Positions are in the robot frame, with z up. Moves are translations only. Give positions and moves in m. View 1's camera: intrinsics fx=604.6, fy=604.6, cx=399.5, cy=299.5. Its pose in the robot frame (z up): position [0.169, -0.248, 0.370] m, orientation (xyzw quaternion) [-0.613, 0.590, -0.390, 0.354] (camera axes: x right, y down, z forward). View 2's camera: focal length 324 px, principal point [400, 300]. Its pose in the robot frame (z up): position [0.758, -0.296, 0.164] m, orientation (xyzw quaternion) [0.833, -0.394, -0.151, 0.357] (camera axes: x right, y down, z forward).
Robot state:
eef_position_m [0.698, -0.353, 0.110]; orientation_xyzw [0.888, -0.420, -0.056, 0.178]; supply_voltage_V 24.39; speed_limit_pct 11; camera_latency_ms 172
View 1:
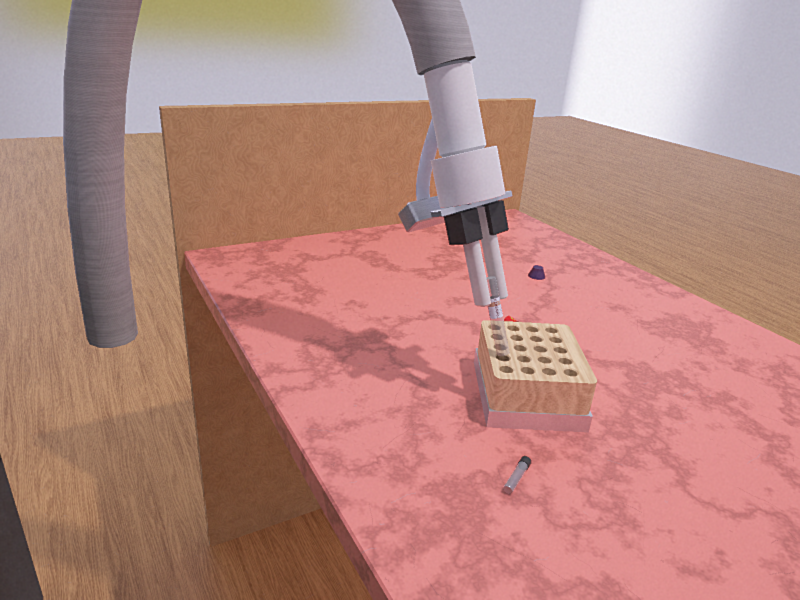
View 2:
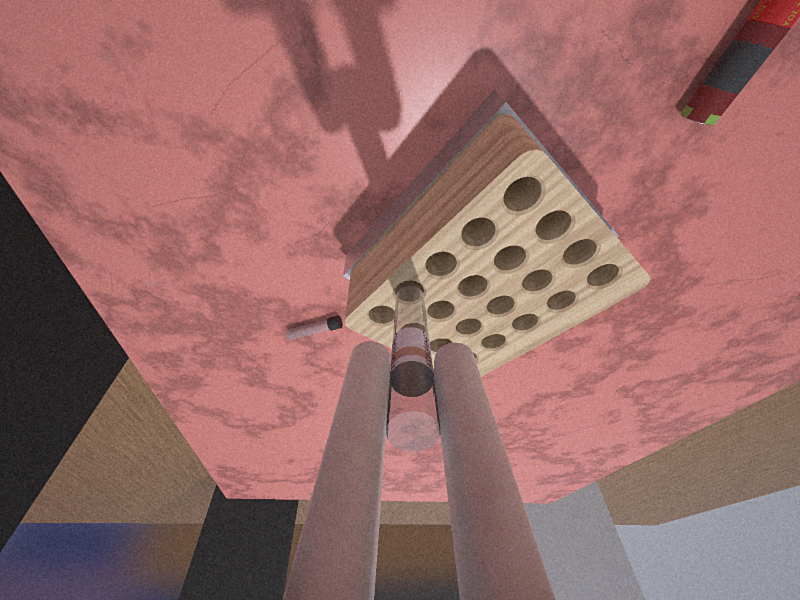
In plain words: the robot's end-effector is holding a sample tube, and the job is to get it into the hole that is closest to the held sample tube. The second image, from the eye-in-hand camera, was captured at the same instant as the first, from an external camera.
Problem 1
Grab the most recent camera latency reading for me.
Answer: 172 ms
